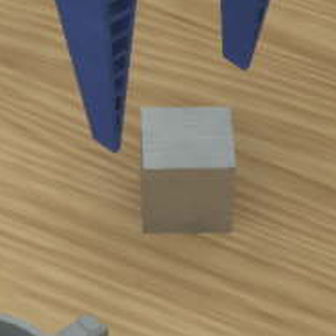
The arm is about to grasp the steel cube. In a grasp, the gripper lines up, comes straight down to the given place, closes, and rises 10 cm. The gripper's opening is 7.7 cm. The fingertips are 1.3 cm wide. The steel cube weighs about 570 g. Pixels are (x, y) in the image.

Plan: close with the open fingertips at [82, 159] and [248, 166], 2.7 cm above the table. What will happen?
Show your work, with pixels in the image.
Way in: clear.
The fingers overlap it by 1.5 cm from their tips.
Width at the pads: 4.1 cm
Once gripped, the pads press on it head-on.
Weight: about 570 g
Center of mass: [186, 170], 0.2 cm horizontally from the middle of where it's gripped
The pads can hold that.
Answer: It's held firmly, and lifts cleanly.
